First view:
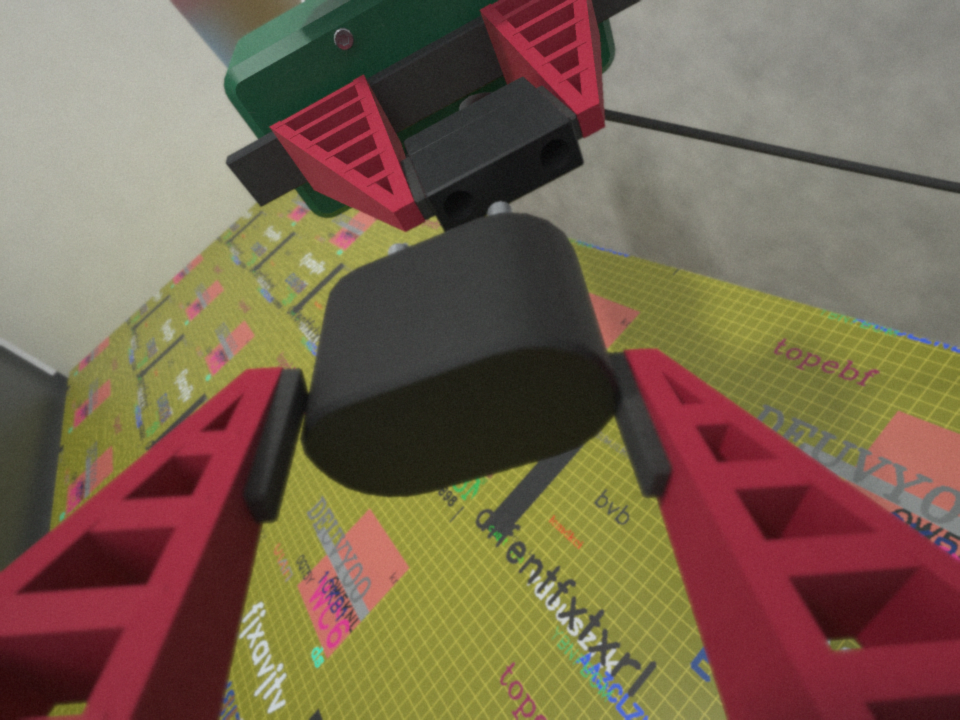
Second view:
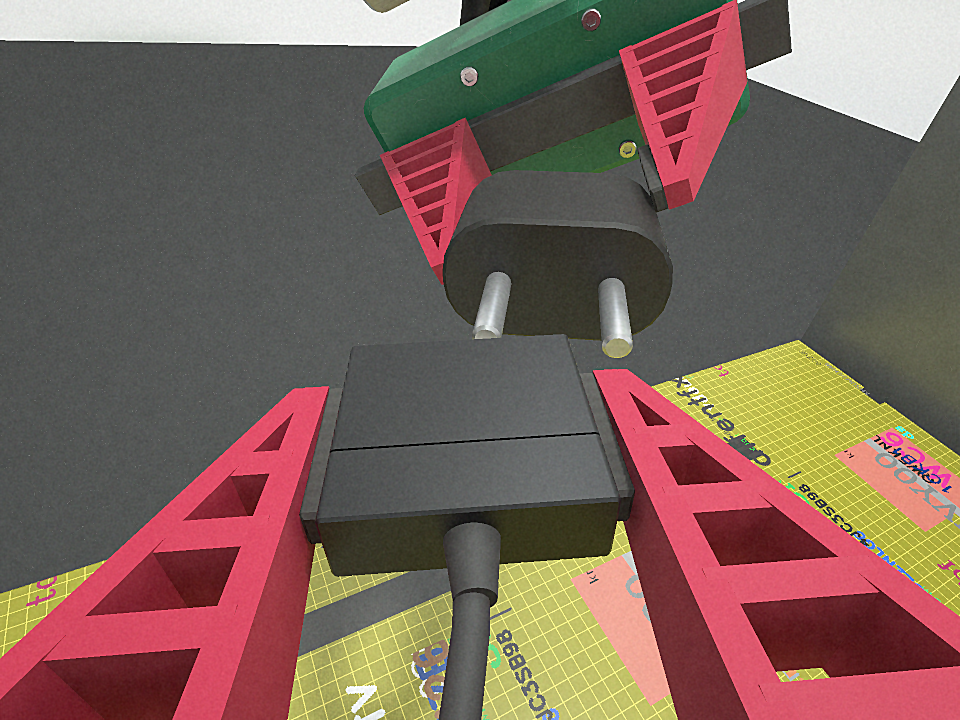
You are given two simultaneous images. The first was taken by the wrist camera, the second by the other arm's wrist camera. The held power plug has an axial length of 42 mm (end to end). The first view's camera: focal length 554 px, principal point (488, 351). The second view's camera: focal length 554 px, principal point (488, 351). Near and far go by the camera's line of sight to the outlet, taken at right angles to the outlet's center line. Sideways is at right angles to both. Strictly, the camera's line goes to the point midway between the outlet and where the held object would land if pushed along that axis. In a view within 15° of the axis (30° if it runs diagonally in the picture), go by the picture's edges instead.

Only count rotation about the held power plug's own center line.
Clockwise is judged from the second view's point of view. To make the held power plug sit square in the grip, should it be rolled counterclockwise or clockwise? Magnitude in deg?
Counterclockwise, 23 degrees

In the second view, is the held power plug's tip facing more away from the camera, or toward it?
Toward

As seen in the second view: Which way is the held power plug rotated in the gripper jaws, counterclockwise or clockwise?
Clockwise

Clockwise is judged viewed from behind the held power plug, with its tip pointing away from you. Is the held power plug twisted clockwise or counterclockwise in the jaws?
Counterclockwise

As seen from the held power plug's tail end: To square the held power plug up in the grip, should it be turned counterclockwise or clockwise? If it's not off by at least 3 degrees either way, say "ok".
Clockwise
